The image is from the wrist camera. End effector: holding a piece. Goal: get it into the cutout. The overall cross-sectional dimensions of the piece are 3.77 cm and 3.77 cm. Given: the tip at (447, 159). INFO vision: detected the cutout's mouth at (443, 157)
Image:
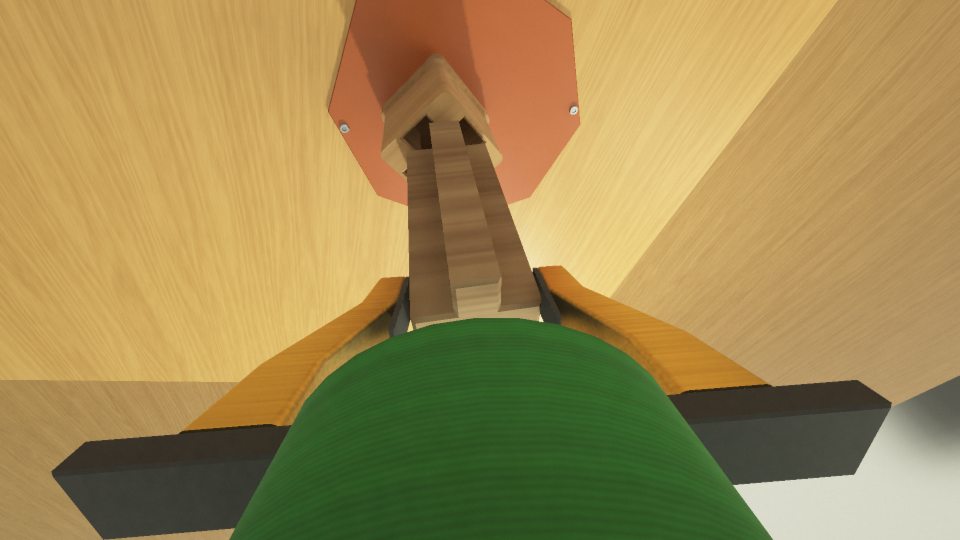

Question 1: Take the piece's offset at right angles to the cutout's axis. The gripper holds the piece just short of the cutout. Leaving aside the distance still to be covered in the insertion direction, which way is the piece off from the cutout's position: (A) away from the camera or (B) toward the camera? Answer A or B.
A
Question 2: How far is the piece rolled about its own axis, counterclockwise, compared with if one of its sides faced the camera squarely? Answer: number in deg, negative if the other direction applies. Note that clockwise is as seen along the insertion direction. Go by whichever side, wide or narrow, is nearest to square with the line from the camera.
-5
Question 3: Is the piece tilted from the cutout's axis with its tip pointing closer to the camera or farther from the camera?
closer
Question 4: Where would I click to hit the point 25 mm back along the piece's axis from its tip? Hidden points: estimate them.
(452, 186)
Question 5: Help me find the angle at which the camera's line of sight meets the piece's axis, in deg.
28
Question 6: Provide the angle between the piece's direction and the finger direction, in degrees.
22
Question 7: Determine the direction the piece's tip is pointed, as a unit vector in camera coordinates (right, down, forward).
[-0.15, -0.70, 0.70]
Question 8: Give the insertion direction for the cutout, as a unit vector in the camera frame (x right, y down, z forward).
[-0.15, -0.68, 0.72]
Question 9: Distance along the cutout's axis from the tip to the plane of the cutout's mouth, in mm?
0.7 mm
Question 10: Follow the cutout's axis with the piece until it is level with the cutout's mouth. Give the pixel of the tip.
(447, 158)
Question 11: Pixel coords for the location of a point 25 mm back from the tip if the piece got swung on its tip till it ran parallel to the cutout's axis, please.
(452, 184)
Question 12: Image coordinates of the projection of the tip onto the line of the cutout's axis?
(443, 157)
